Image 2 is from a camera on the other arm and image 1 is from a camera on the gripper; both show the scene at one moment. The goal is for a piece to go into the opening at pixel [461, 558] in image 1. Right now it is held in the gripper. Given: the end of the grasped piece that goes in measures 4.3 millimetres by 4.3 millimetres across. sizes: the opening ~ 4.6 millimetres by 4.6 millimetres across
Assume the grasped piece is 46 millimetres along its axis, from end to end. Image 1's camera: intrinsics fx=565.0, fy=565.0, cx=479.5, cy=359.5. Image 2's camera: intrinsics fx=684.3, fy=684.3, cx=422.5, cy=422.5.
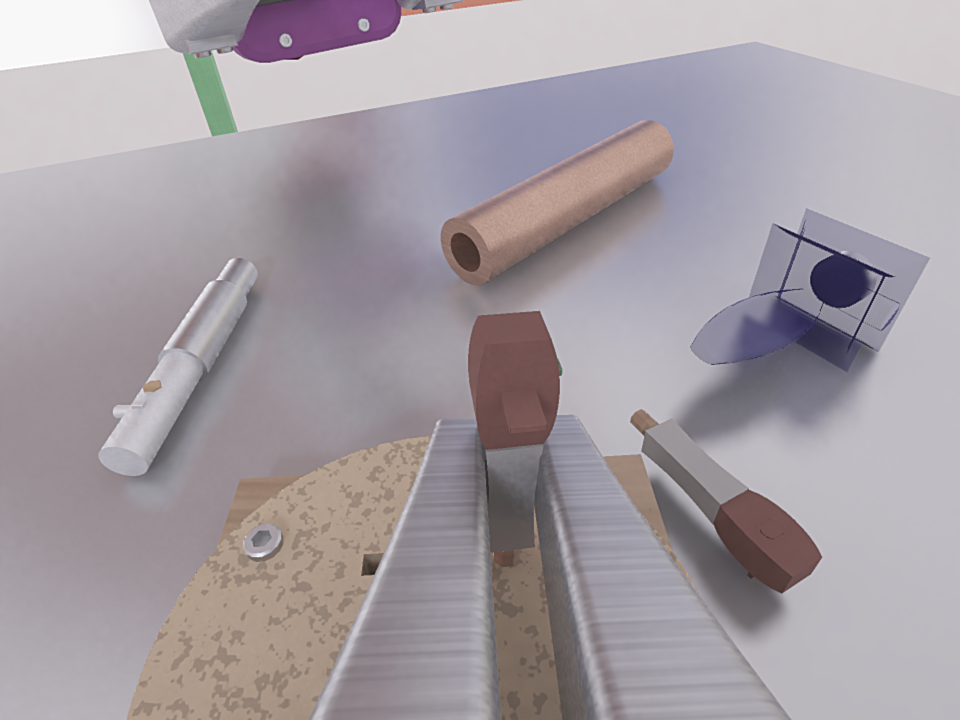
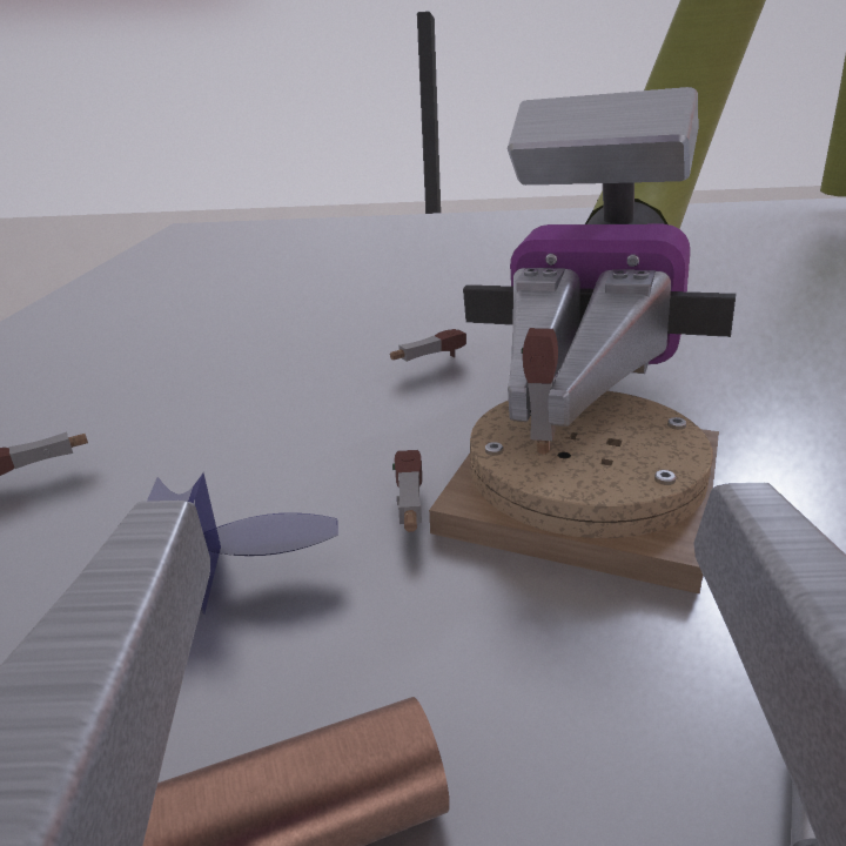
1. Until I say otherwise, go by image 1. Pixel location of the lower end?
[505, 556]
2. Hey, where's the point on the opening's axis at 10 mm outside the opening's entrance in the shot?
[457, 525]
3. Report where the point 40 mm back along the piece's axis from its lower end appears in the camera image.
[512, 368]
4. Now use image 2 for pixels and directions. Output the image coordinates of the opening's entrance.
[564, 455]
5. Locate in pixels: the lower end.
[543, 450]
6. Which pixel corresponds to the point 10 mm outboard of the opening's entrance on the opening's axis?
[565, 430]
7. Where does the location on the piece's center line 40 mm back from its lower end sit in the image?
[540, 349]
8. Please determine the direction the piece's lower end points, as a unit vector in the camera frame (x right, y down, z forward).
[0.12, 0.85, 0.51]
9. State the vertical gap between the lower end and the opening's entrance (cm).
0.03 cm
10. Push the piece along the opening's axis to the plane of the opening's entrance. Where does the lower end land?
[543, 451]
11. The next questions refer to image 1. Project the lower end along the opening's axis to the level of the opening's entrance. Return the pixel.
[505, 557]
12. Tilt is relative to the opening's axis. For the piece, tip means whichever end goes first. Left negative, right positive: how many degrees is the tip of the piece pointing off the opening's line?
-2.6°
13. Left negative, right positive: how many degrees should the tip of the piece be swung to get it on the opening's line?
2.6°
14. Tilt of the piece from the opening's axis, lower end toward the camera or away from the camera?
toward
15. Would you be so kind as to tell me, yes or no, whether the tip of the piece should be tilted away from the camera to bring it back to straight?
Yes
